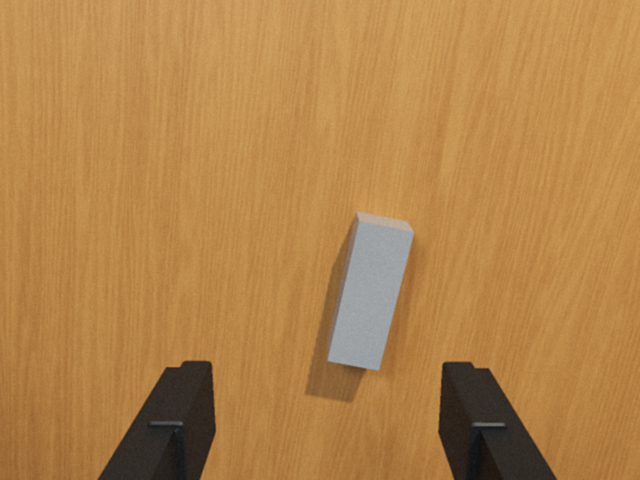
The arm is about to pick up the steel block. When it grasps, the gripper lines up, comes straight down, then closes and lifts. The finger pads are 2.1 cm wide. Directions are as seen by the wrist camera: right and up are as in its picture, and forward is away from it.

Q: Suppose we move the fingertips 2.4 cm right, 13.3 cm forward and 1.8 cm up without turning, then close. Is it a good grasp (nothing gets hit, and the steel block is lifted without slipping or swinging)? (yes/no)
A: yes

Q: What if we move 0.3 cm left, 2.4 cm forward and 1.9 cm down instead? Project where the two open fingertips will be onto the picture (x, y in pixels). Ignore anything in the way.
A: (219, 432) and (414, 432)

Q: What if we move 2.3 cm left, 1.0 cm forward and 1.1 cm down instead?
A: (145, 423) and (355, 424)

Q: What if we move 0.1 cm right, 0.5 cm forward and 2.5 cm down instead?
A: (221, 475) and (438, 476)

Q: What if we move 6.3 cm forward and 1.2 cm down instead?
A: (245, 380) and (404, 380)

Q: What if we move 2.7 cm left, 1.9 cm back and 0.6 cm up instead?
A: (94, 396) and (350, 397)

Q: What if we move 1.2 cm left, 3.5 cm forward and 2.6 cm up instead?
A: (199, 294) and (382, 294)

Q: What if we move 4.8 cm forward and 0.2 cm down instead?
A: (239, 366) and (410, 366)
